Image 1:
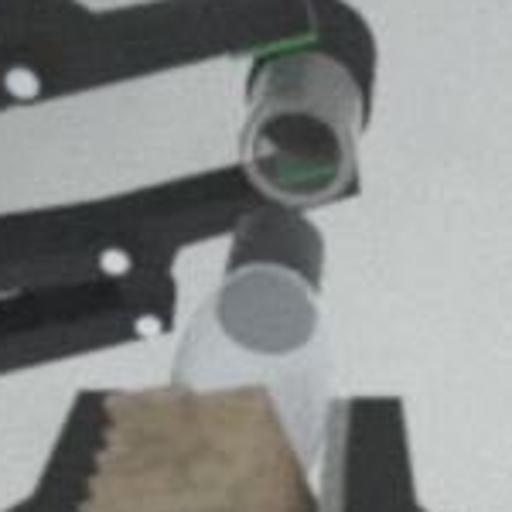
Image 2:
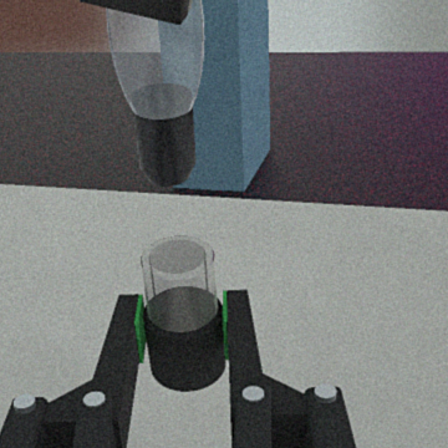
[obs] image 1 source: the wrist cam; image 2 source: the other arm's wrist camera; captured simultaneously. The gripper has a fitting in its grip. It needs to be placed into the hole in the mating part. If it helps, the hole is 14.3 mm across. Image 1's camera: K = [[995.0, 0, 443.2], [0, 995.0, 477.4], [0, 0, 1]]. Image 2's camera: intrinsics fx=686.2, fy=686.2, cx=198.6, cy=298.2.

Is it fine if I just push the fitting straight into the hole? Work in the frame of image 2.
Yes. It's lined up and straight, so guide it straight in.
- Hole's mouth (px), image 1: [297, 154]
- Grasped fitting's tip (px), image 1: [281, 233]
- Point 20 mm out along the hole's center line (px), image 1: [283, 223]
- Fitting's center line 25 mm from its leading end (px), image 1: [260, 345]
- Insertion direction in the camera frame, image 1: [0.00, -0.72, 0.69]
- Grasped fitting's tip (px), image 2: [168, 176]
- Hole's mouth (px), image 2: [177, 256]
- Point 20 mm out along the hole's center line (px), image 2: [170, 186]
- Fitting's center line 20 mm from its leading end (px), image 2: [161, 91]
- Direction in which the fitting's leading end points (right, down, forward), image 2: [0.05, 0.77, 0.64]
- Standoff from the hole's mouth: 22.6 mm
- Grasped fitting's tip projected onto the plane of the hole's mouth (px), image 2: [176, 256]
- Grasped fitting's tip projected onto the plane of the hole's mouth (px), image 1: [297, 154]
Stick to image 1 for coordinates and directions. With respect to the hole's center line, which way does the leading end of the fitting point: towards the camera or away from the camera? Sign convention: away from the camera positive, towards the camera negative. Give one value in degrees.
-1
